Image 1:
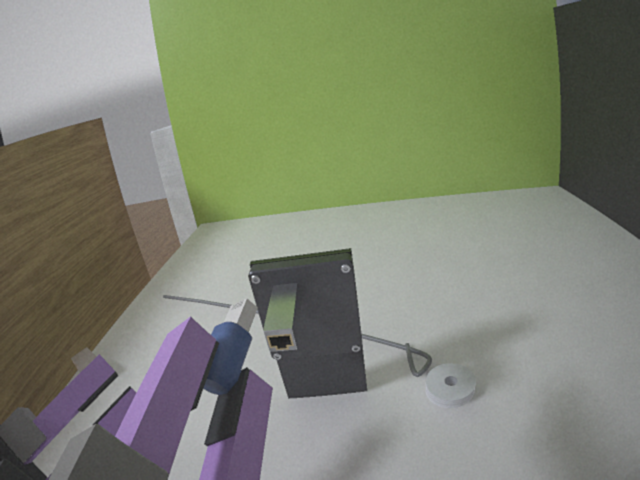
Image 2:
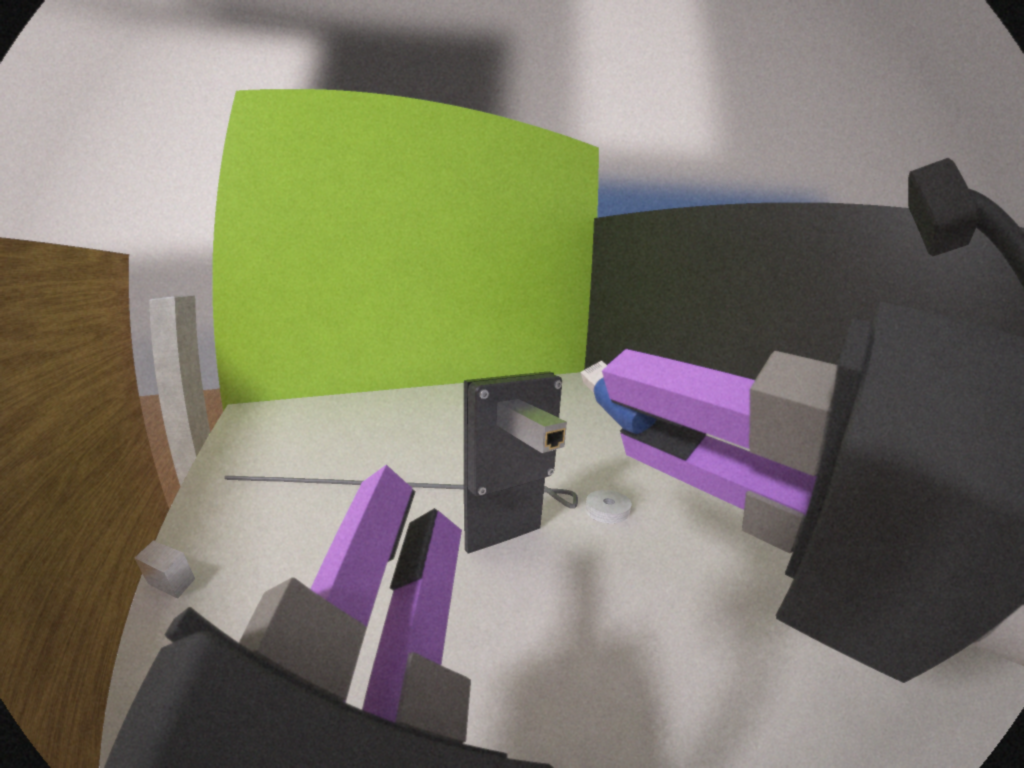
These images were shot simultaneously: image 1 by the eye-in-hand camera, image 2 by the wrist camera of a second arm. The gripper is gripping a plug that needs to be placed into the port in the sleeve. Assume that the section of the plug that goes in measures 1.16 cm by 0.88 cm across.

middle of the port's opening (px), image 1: [280, 340]
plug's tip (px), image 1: [244, 306]
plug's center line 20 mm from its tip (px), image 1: [229, 342]
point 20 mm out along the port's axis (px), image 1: [276, 365]
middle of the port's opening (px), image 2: [555, 437]
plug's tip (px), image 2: [592, 371]
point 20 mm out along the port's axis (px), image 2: [579, 450]
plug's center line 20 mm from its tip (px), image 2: [615, 392]
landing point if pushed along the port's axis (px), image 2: [555, 360]
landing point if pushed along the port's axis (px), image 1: [254, 275]

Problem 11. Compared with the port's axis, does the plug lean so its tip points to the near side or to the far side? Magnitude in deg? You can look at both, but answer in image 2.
5 degrees to the far side

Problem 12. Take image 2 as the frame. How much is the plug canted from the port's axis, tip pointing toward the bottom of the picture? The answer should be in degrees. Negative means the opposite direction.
-18

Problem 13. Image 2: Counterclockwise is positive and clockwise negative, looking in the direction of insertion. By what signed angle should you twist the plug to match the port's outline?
-30°

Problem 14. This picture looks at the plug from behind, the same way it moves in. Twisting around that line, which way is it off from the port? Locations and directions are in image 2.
Counterclockwise.

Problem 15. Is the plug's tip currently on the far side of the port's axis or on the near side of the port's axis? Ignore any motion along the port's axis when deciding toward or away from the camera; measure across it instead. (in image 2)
near side

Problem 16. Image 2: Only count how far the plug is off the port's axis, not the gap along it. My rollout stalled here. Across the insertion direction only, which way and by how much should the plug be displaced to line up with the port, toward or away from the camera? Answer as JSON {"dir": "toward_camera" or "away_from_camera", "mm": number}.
{"dir": "away_from_camera", "mm": 22.3}
